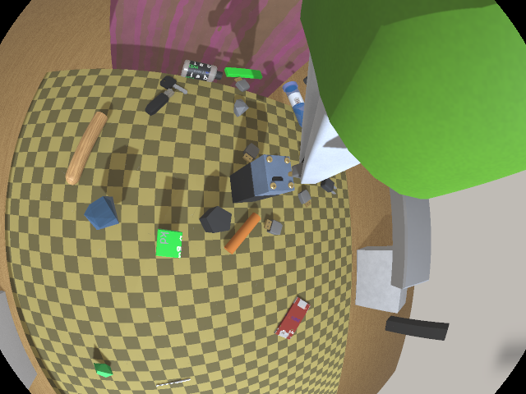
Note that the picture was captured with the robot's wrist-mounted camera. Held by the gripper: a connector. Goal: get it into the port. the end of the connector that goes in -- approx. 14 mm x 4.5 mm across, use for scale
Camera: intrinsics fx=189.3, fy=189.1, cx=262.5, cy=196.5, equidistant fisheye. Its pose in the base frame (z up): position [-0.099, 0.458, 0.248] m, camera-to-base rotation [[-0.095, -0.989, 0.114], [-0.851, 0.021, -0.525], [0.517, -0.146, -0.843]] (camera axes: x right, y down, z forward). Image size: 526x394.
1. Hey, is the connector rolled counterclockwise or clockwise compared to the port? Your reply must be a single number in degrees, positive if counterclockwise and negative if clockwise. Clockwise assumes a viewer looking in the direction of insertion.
-9
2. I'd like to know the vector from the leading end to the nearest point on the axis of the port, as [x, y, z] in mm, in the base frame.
[1.8, 0.8, 0.0]
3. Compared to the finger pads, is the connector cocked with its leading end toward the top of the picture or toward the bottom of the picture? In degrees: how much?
3 deg up
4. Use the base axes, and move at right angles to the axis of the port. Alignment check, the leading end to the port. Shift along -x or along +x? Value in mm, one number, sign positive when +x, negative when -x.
+1.8
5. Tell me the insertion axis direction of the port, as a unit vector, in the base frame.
[0.00, 0.00, -1.00]
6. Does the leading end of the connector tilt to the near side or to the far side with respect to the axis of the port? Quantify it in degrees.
Can't tell exactly from this view: probably between 4 deg to the near side and 25 deg to the far side. A closer look or another angle would help.
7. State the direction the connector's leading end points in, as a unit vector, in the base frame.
[0.06, 0.02, -1.00]
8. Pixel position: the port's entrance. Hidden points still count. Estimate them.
[277, 178]
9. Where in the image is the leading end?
[293, 174]
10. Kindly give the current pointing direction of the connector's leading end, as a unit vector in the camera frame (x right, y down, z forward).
[-0.54, 0.09, 0.84]
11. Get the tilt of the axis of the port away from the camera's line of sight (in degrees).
38
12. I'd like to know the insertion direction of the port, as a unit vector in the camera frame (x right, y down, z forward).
[-0.52, 0.15, 0.84]
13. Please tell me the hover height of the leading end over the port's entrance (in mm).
24.0
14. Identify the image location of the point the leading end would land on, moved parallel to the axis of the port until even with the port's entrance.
[278, 180]
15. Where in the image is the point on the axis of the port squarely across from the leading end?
[292, 172]
